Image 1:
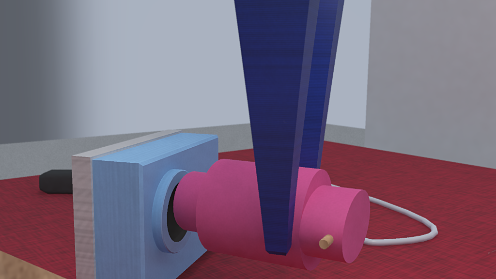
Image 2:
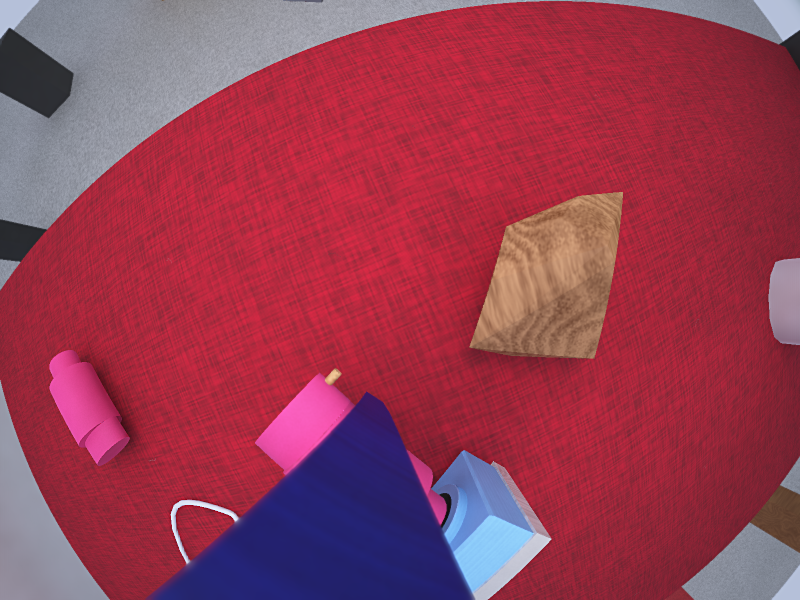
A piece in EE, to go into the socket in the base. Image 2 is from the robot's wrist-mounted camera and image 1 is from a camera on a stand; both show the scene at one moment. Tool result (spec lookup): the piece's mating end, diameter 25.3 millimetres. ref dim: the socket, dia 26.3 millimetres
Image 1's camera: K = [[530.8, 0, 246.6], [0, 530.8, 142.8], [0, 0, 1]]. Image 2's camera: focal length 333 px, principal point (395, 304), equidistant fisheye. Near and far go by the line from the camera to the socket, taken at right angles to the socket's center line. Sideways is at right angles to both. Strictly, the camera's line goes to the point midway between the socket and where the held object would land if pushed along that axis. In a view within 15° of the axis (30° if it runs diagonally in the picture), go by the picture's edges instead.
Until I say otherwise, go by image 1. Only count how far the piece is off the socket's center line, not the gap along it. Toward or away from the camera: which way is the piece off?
Toward the camera
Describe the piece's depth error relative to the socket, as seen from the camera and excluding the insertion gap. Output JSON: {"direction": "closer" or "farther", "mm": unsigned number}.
{"direction": "closer", "mm": 1.6}
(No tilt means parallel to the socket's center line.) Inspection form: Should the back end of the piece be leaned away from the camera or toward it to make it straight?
The back end should be leaned 8° away from the camera.
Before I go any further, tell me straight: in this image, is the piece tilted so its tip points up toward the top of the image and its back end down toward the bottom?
Yes
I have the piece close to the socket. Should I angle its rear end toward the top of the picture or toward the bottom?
Top
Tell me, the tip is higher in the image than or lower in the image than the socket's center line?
Higher
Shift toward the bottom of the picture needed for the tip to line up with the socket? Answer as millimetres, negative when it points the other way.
+5.1
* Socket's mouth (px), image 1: (180, 211)
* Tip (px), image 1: (189, 200)
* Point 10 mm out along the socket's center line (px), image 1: (201, 213)
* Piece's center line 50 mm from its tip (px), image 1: (298, 216)
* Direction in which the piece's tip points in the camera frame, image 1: [-0.90, -0.08, 0.43]
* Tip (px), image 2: (425, 521)
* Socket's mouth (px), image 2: (432, 518)
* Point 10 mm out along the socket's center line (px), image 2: (413, 509)
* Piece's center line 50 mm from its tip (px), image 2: (331, 449)
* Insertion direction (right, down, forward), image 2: [0.83, 0.56, -0.01]
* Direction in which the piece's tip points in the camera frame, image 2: [0.73, 0.68, -0.01]
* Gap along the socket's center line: 4.1 mm
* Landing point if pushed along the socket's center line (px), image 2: (433, 525)
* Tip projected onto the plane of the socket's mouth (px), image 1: (180, 199)
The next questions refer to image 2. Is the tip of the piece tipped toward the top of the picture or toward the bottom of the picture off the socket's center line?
Down
